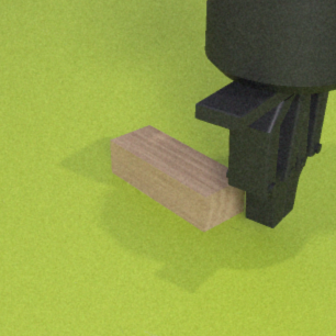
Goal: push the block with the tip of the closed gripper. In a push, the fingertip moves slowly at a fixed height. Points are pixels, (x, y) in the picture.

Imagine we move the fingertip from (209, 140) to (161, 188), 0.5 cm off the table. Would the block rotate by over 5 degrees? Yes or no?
Yes
